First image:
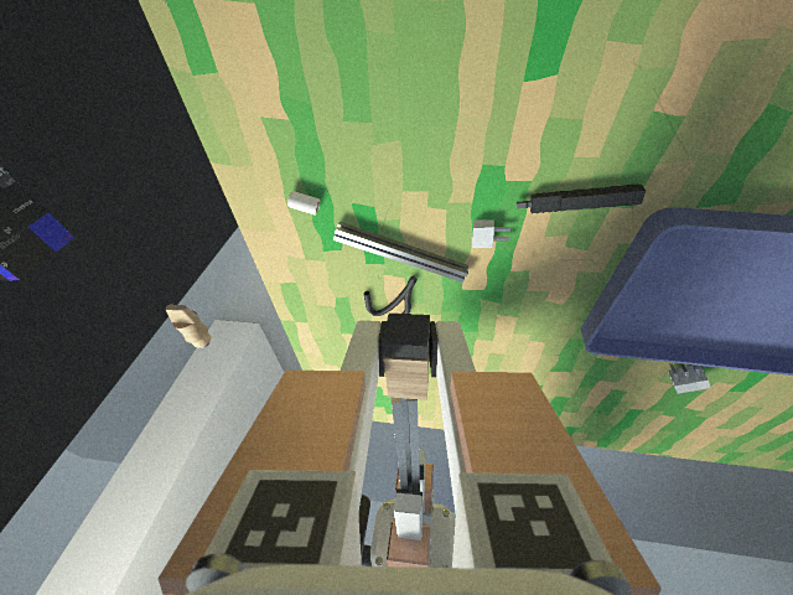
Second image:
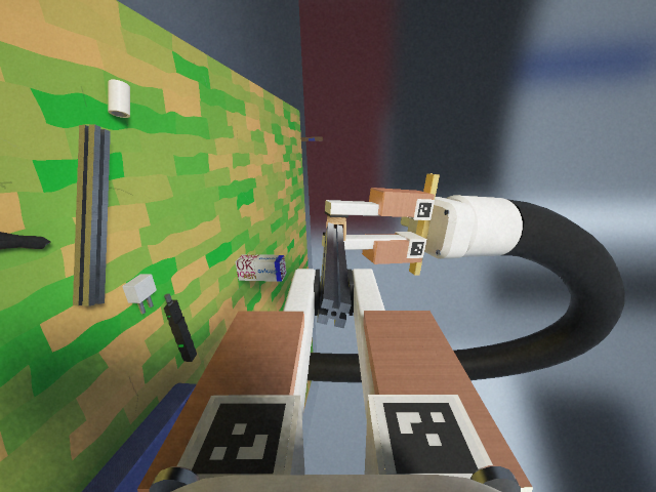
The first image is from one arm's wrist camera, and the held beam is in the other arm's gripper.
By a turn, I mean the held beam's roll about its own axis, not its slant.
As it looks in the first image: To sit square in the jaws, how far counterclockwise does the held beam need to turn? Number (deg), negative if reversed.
-15

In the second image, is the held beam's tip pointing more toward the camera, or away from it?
away

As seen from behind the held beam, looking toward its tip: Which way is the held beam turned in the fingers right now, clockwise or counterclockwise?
clockwise

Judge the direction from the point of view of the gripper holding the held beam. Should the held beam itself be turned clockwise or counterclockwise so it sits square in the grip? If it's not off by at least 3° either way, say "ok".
counterclockwise
